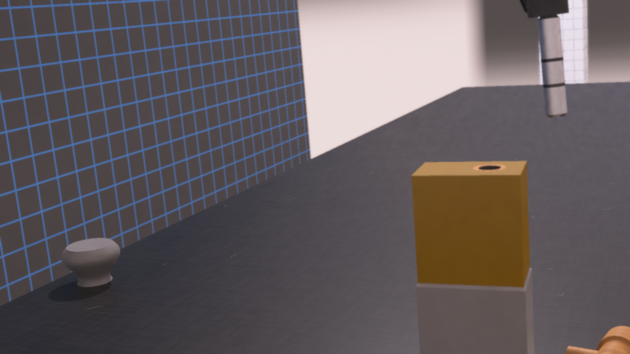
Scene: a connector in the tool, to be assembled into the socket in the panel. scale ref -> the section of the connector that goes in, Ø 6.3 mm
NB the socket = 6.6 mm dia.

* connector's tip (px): (556, 116)
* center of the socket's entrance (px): (489, 167)
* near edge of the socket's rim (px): (489, 170)
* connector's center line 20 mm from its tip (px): (551, 49)
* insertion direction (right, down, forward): [0.08, 0.97, 0.21]
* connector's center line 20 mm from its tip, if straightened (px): (555, 49)
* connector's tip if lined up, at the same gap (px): (488, 127)
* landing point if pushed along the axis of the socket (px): (557, 155)
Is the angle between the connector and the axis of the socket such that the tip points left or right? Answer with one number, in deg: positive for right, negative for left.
+3.2
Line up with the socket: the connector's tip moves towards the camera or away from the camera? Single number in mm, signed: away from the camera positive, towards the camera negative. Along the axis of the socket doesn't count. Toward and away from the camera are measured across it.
-15.3
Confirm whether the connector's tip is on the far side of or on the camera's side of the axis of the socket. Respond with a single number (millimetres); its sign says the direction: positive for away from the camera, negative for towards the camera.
+15.3
